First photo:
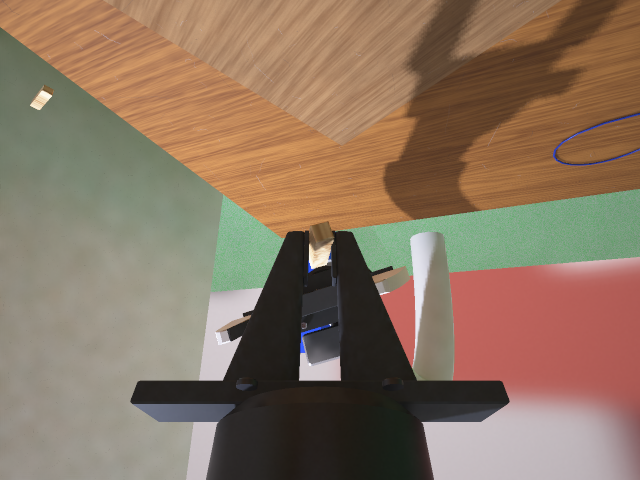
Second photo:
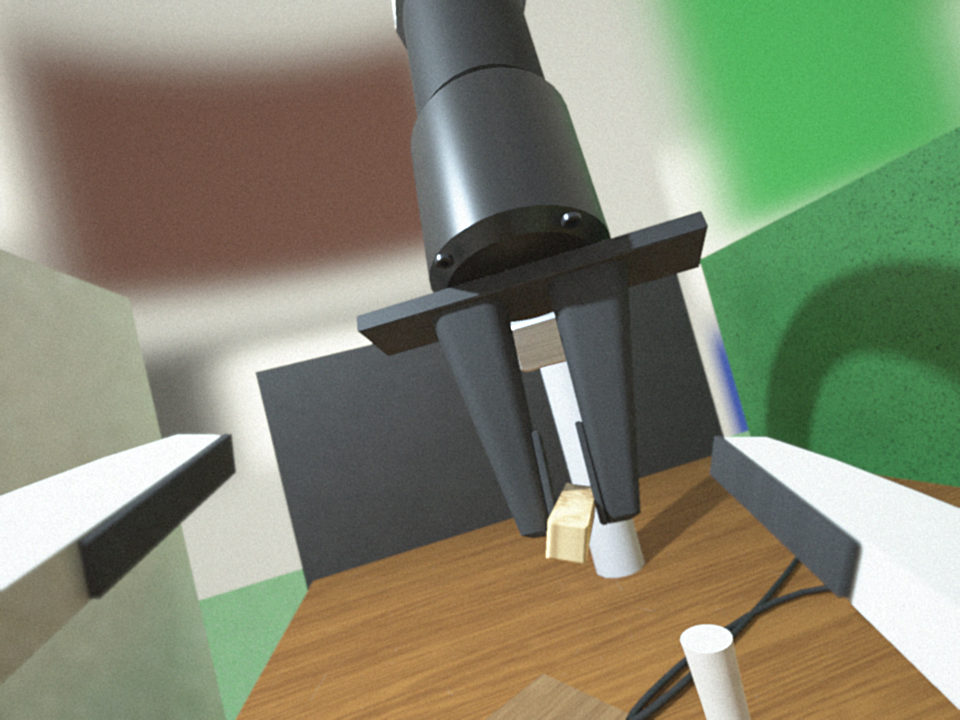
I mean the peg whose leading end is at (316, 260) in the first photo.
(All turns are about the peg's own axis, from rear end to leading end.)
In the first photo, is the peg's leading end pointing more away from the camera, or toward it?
Away

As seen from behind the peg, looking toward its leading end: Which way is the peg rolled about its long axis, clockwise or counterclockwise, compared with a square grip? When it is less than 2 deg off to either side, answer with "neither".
Counterclockwise

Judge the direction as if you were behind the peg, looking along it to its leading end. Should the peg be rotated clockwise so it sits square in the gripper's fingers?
Yes
